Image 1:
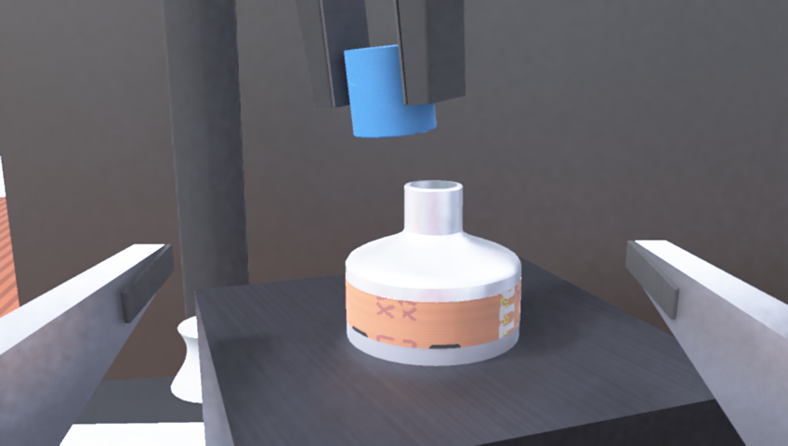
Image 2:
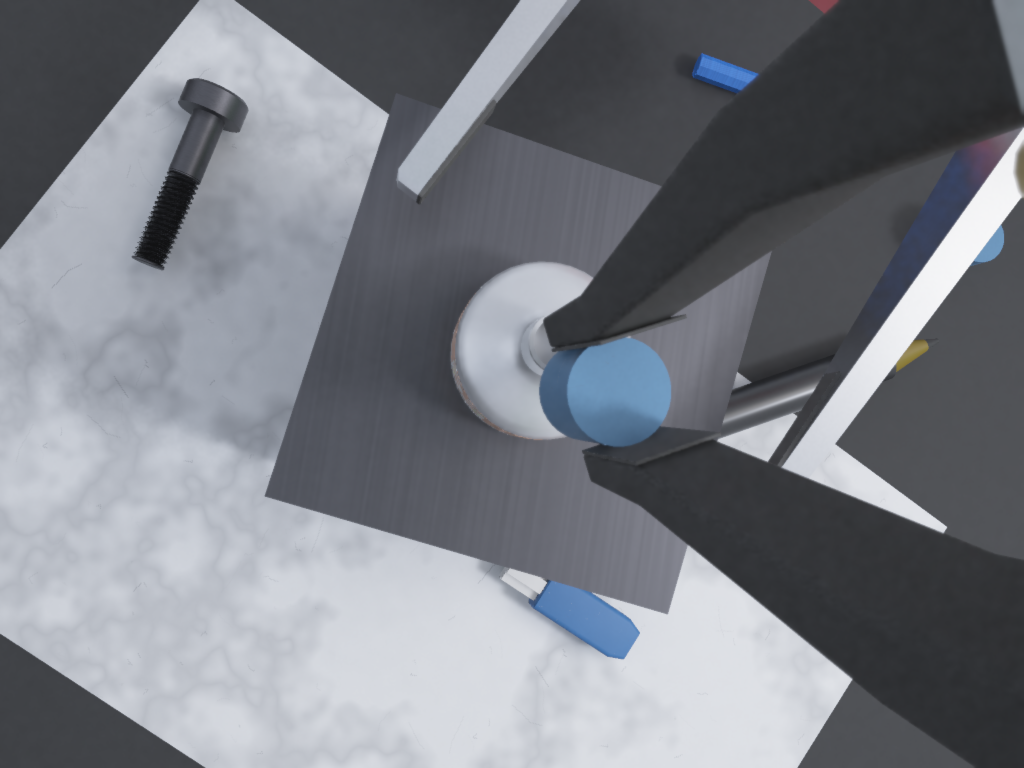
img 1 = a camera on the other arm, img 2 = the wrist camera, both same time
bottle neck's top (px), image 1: [433, 184]
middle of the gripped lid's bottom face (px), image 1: [395, 131]
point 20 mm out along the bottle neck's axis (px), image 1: [434, 99]
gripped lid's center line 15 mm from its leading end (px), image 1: [388, 68]
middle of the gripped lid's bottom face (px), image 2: [586, 391]
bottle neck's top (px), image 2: [559, 343]
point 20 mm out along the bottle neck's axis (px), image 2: [578, 333]
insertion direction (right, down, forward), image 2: [-0.14, 0.05, 0.99]
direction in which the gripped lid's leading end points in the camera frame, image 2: [-0.23, 0.01, 0.97]
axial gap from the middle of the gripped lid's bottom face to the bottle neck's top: 12.0 mm
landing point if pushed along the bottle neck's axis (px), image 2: [574, 393]
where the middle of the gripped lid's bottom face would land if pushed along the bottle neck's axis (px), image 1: [395, 180]
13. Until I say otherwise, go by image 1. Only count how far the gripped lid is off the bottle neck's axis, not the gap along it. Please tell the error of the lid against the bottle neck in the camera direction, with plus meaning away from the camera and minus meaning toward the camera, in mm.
+6.7 mm
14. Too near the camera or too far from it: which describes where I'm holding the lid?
Too far from it.
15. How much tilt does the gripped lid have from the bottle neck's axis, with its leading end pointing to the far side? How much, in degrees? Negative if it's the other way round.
2
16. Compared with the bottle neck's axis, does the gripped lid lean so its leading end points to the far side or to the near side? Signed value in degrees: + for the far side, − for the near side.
2
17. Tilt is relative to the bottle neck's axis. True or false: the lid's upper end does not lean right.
true
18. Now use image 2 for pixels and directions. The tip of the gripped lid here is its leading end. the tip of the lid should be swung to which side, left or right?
right
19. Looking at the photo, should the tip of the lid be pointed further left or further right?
It should be pointed further right.
